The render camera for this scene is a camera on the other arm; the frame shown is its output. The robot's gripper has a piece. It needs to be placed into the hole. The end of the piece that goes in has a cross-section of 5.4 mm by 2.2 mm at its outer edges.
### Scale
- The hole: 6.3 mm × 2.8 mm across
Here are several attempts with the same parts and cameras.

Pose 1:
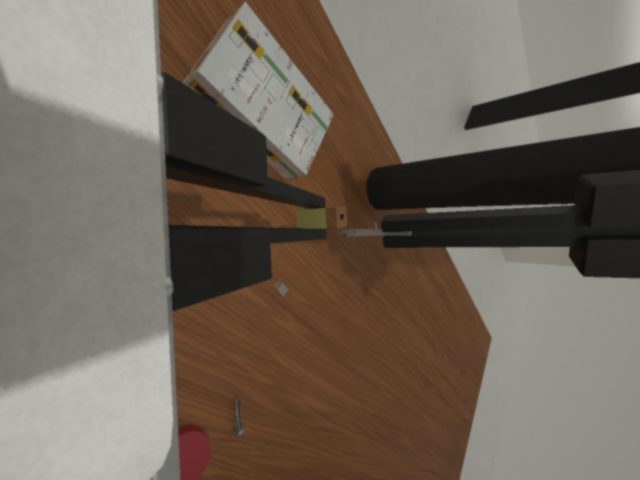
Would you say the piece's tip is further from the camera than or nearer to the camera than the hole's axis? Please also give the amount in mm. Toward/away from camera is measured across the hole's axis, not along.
3.5 mm nearer
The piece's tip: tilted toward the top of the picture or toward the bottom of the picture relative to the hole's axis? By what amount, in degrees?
0°
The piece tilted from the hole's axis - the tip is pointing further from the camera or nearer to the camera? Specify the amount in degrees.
2° further
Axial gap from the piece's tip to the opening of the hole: 0.2 mm

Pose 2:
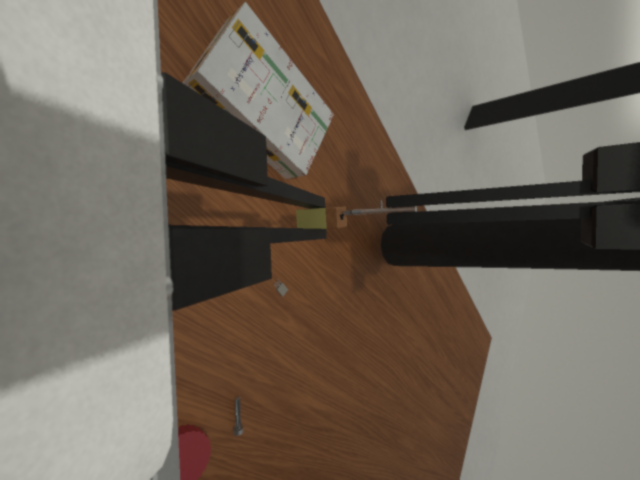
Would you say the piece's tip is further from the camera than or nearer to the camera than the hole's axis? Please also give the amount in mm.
1.1 mm nearer
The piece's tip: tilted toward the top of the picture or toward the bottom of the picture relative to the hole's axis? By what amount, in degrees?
0°
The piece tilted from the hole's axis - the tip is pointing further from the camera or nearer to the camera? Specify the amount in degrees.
1° nearer
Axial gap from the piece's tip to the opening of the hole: 2.3 mm

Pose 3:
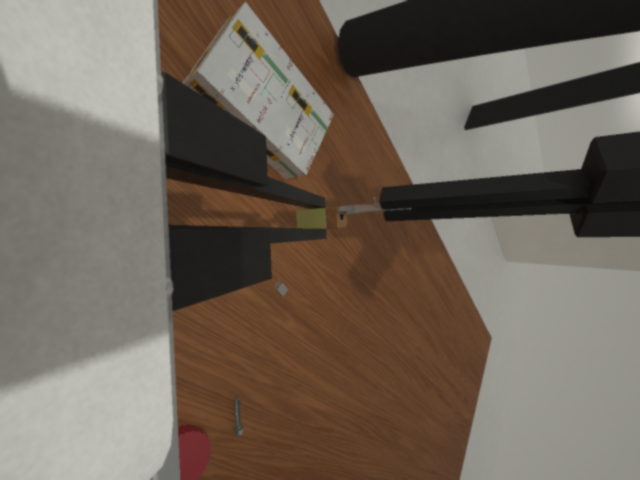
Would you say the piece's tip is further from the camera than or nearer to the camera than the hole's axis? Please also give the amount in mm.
5.3 mm nearer
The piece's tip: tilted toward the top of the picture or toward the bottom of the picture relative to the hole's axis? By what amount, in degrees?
1° down
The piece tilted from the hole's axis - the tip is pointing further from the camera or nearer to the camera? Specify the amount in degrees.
0°
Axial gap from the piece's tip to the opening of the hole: 0.8 mm

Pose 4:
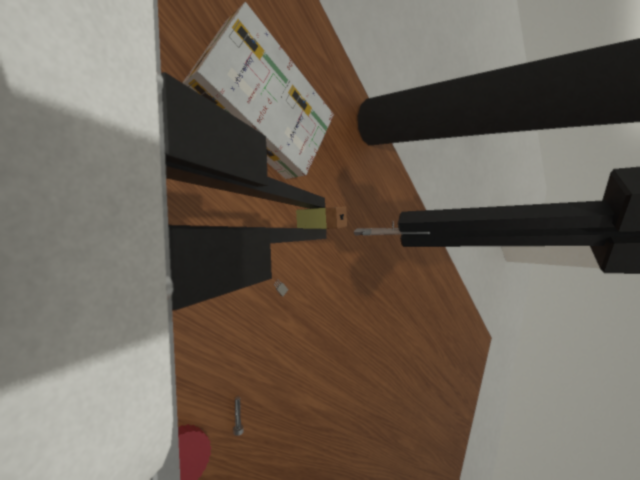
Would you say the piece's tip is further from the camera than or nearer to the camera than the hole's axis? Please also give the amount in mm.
3.1 mm nearer
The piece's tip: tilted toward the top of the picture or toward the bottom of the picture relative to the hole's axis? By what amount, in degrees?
0°
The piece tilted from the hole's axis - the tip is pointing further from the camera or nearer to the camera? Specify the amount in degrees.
0°
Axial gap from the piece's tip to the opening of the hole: 8.4 mm

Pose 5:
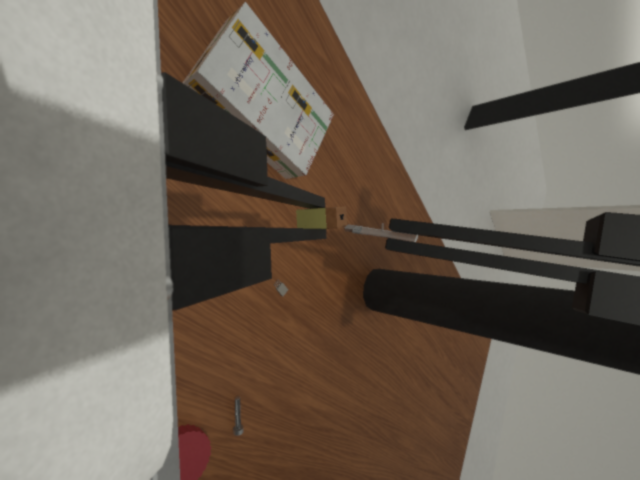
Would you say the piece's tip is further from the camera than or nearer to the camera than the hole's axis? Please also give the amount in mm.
2.6 mm nearer
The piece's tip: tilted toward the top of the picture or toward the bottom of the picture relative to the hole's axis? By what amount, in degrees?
10° up
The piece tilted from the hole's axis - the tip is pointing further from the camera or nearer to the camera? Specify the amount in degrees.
2° further
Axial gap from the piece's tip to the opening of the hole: 3.2 mm
